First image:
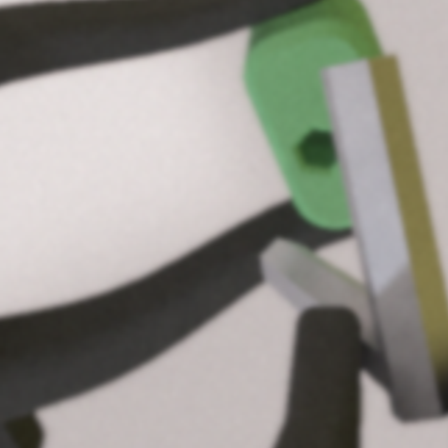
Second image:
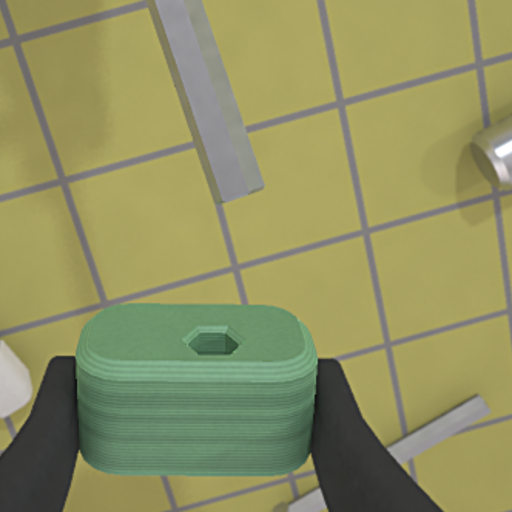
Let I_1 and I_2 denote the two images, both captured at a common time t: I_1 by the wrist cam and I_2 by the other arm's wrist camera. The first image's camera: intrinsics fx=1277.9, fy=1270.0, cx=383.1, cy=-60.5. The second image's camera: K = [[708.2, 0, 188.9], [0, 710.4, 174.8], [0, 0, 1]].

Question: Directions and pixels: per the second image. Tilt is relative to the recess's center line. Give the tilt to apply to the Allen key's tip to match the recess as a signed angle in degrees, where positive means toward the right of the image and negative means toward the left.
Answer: -21°
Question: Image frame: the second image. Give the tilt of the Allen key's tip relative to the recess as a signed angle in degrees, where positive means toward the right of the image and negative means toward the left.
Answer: +21°
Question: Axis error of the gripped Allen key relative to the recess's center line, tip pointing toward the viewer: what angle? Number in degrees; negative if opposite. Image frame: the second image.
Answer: 19
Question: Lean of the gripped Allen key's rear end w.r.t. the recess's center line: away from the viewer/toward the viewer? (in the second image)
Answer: Away
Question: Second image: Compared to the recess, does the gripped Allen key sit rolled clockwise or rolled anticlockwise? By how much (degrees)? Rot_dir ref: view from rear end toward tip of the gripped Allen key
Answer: 11 degrees clockwise
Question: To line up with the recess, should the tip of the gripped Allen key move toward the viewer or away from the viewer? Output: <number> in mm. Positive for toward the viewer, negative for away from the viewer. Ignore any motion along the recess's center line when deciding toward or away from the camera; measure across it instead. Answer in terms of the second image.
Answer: -6.6
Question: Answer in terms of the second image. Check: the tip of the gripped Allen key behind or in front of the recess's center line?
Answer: In front
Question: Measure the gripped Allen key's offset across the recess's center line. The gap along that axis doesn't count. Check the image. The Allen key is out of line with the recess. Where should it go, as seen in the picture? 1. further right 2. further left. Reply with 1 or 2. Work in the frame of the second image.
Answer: 2
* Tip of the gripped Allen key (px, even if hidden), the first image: x=283, y=263
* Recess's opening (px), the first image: x=321, y=151
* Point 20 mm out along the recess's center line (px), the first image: x=320, y=212
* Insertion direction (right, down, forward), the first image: [-0.04, -0.31, 0.95]
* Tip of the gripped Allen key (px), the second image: x=240, y=197
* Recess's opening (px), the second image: x=213, y=339
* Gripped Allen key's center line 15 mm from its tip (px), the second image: x=205, y=94
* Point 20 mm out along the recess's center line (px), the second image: x=217, y=221
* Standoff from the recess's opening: 26.3 mm
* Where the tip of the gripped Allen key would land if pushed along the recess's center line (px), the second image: x=234, y=363
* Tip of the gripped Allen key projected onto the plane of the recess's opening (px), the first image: x=289, y=177
